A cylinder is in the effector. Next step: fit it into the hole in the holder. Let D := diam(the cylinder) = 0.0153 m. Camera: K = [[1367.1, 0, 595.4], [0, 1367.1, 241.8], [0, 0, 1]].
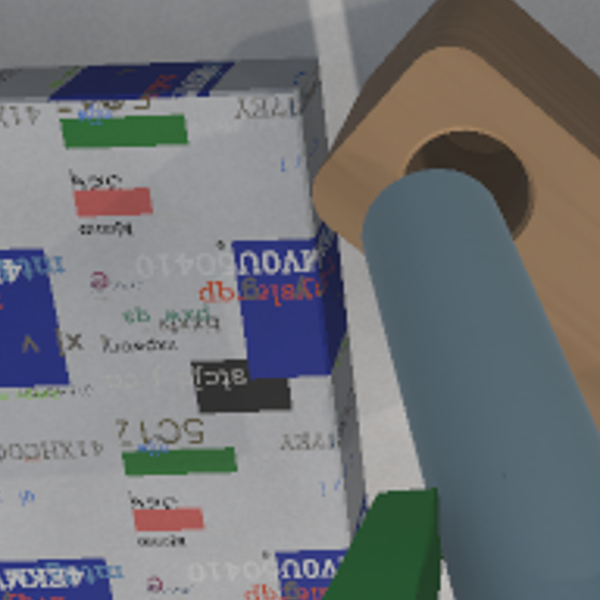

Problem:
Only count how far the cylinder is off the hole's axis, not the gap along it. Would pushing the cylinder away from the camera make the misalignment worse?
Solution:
No

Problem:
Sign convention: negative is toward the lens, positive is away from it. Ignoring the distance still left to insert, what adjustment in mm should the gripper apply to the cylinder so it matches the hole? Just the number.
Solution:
1.3

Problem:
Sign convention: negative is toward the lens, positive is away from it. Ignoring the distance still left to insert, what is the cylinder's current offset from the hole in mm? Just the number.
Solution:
-1.3

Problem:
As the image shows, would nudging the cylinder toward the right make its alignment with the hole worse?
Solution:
No

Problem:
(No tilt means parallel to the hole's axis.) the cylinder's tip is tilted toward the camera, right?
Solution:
yes

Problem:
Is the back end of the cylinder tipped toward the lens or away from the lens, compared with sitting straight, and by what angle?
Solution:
Away from the lens, 5°

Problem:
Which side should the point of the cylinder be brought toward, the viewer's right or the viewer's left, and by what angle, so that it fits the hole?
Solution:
The viewer's right, 16°

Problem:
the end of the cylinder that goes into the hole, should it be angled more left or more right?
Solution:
right

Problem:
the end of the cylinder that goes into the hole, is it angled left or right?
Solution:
left
